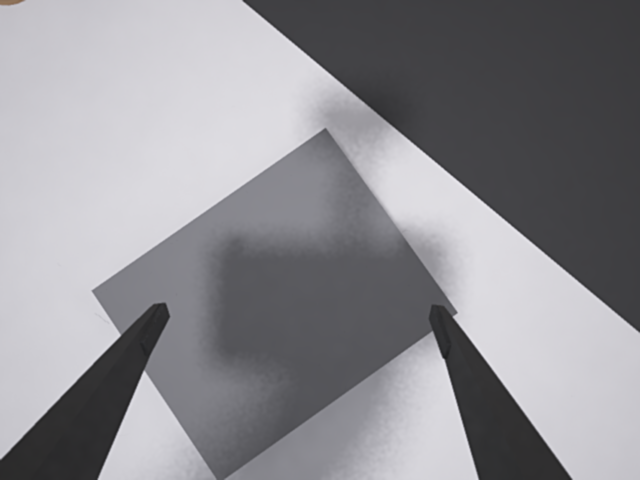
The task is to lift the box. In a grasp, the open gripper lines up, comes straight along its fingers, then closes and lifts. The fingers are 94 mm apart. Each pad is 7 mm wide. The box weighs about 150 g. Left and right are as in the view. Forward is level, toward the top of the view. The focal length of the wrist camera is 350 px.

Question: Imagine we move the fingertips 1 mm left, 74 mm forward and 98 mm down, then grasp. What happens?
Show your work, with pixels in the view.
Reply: Open fingertips: (235, 171) and (380, 172)
Their height above the table: 15 mm
Way in: clear.
The fingers overlap it by 15 mm from their tips.
They meet a corner or a slope.
That's too steep for friction to hold.
Answer: It slips out of the fingers as they lift.
